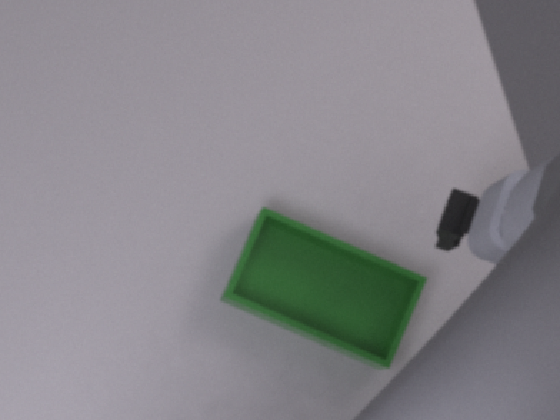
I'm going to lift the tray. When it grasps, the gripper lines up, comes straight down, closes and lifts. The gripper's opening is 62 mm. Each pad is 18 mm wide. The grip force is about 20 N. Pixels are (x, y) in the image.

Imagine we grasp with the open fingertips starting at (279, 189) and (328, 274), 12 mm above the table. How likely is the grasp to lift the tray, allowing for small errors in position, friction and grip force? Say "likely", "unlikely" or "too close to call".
likely
